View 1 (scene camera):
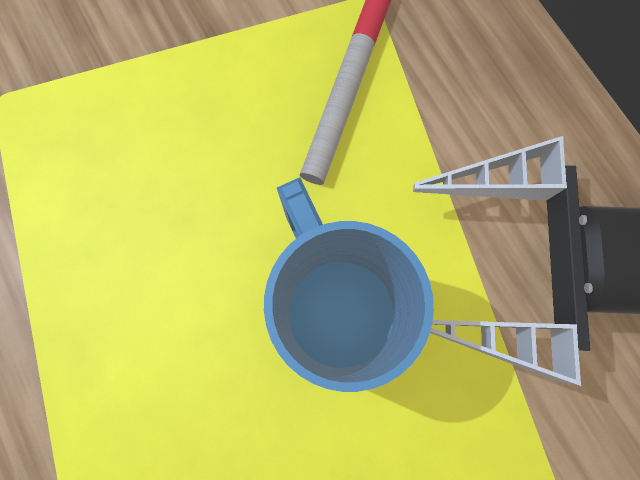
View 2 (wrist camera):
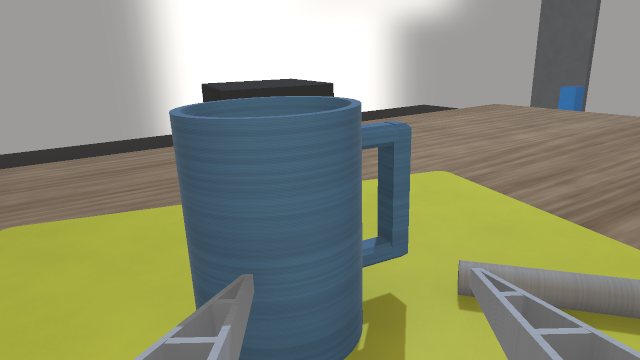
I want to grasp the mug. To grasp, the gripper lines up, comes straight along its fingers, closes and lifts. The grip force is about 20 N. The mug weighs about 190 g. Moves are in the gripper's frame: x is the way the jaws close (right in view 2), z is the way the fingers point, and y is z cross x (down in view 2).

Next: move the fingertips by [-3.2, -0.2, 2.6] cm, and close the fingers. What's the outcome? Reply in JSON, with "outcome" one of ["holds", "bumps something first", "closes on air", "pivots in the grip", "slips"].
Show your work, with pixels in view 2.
Open fingertips: [180, 245] and [362, 240]
Their height above the table: 4.3 cm
Way in: clear.
The fingers overlap it by 2.4 cm from their tips.
Width at the pads: 6.3 cm
Once gripped, the pads press on it about 20° from head-on.
Weight: about 190 g
Center of mass: [291, 232]
The pads can hold that.
Answer: {"outcome": "holds"}

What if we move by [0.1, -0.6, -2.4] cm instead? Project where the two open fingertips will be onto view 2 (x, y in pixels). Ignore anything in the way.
[239, 311] and [505, 305]

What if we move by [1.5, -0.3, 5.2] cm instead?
[305, 213] and [464, 209]
